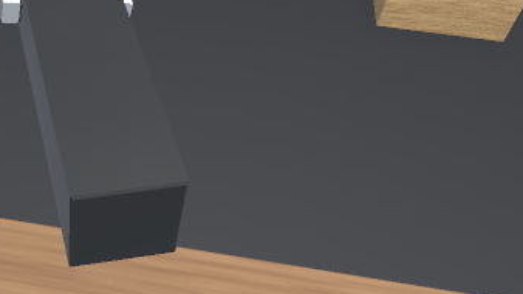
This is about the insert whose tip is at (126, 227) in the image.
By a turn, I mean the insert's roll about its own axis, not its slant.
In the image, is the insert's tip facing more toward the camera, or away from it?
toward

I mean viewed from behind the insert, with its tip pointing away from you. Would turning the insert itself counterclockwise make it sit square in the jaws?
yes
